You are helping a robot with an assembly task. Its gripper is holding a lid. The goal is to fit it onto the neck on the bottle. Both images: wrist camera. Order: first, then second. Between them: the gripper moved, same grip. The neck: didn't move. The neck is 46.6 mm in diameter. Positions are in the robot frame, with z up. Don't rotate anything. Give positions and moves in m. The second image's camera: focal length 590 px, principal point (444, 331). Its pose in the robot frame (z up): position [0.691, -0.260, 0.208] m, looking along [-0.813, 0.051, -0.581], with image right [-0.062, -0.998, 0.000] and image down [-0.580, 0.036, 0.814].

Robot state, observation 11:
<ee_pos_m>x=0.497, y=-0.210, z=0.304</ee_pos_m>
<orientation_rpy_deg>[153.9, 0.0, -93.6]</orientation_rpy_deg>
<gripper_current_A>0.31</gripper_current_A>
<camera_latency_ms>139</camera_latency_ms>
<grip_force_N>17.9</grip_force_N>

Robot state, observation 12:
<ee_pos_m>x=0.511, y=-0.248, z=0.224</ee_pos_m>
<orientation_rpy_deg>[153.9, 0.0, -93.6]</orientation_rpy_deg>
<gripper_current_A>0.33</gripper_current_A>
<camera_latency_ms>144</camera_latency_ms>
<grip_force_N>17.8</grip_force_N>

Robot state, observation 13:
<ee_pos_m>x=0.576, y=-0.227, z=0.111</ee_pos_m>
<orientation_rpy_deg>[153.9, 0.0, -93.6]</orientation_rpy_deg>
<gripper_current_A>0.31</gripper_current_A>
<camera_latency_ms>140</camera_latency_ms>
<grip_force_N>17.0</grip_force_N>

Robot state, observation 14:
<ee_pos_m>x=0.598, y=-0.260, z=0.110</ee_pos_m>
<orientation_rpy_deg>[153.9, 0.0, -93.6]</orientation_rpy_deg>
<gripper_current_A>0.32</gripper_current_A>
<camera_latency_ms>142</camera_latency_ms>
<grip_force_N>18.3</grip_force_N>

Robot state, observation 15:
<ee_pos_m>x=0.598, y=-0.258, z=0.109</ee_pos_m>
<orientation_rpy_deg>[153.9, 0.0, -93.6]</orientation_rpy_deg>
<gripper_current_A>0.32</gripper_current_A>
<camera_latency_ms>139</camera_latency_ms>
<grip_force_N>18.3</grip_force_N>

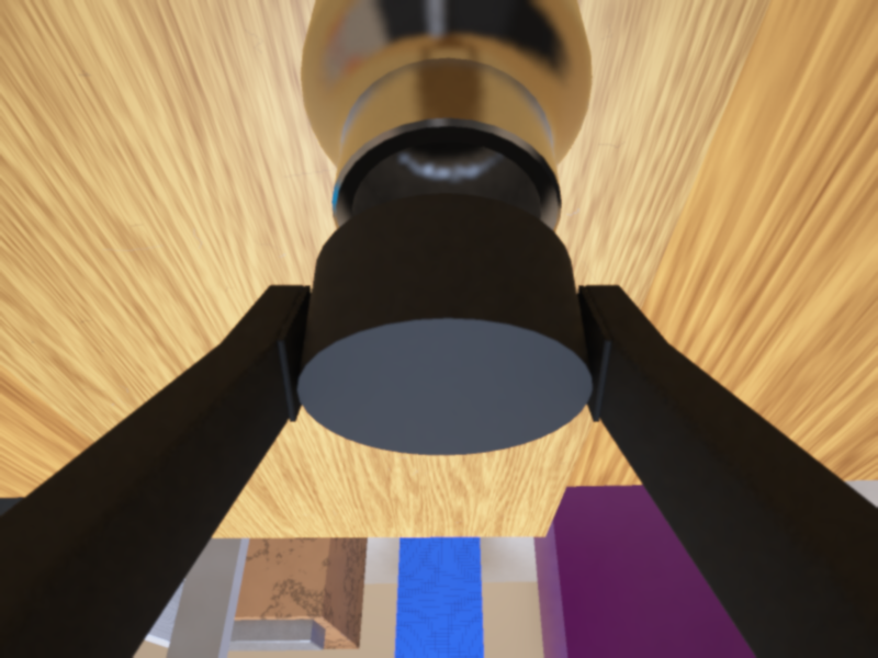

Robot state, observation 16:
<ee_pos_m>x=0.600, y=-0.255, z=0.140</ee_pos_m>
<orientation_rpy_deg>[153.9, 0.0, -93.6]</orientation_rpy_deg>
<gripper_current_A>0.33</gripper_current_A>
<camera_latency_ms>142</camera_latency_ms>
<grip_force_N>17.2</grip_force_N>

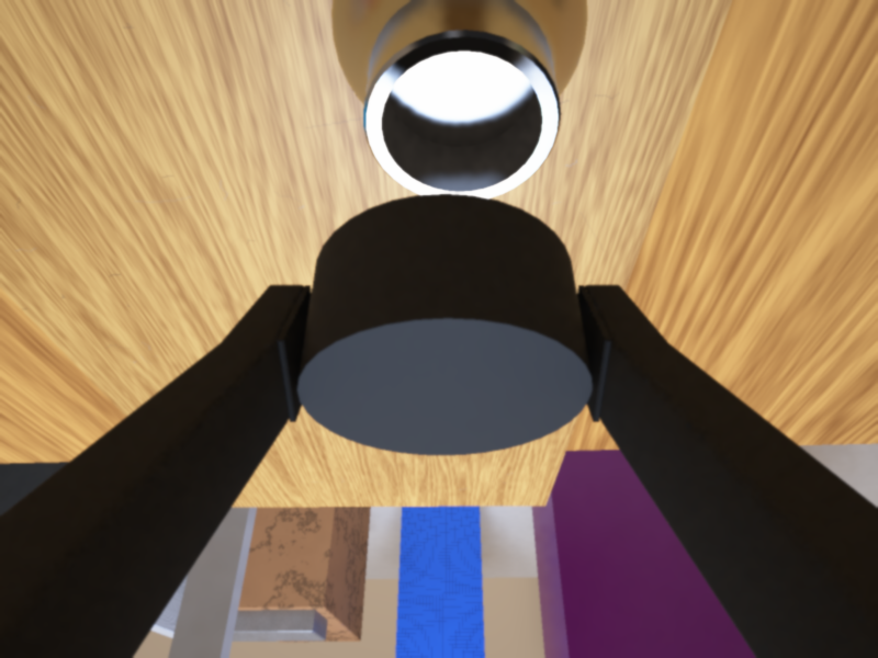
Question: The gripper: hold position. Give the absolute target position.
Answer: x=0.600, y=-0.255, z=0.140

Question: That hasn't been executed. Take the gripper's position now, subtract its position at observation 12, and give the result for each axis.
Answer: x=0.089, y=-0.007, z=-0.084
